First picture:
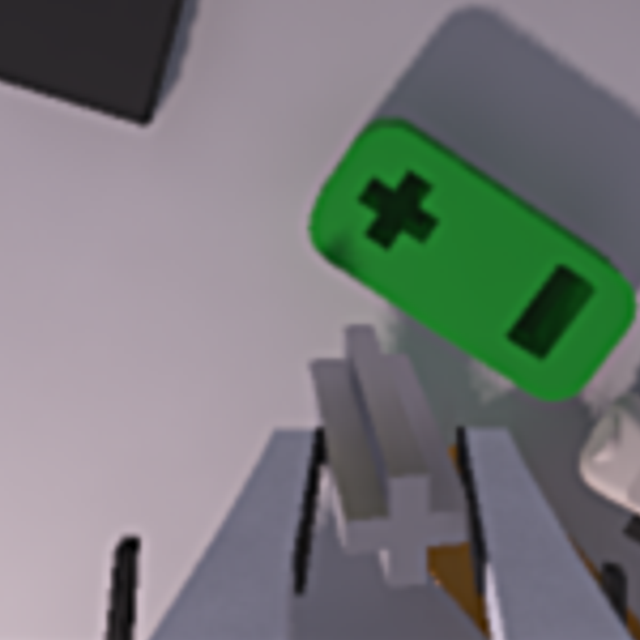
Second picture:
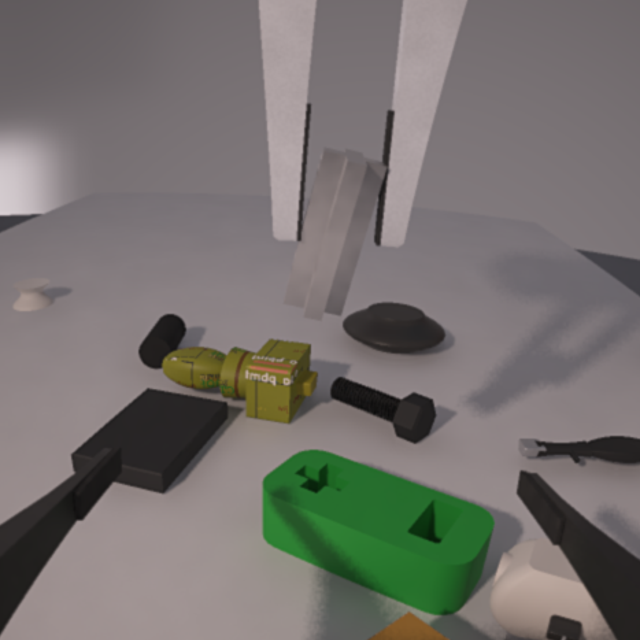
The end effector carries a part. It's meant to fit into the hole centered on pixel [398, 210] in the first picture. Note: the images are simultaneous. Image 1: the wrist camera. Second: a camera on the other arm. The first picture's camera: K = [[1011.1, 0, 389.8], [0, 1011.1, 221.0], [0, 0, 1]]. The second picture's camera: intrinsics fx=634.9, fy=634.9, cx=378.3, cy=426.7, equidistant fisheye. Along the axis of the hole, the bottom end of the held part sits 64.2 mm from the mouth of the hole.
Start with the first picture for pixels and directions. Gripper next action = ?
Swing the part's rear end 10 degrees left and 7 degrees up in the image, pivoting on its tip. Roll it 34 degrees clockwise, as seen from its rear end. Shift the part 7.1 mm right and 13.2 mm up in the image. Then push it straight in.
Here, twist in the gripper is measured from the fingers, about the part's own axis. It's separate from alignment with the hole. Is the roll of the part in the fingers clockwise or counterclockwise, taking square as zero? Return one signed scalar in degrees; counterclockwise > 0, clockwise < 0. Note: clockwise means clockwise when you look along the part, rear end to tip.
-1
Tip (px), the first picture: x=357, y=369
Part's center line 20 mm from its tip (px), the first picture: x=377, y=434
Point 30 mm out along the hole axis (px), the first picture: x=399, y=242
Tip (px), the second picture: x=312, y=306
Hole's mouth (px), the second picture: x=322, y=477
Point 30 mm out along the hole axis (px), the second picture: x=327, y=397
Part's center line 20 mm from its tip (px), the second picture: x=331, y=239
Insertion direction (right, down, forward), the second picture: [-0.10, 0.88, 0.47]
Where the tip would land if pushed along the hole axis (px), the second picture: x=302, y=499
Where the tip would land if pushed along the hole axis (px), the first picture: x=366, y=267
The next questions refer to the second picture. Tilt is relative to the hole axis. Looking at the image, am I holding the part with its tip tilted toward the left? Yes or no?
Yes
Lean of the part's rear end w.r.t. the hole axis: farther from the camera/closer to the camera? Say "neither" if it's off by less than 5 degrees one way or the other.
Closer
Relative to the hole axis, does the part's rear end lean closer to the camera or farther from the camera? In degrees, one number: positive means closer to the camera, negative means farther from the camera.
7
